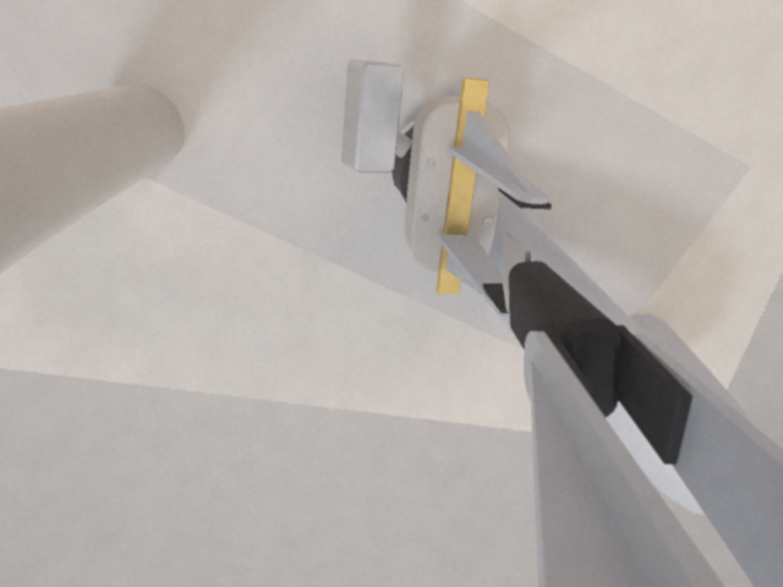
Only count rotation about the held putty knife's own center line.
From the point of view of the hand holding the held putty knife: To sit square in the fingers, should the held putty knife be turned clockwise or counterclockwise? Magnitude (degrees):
clockwise, 6.1°
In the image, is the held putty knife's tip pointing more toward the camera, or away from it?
away
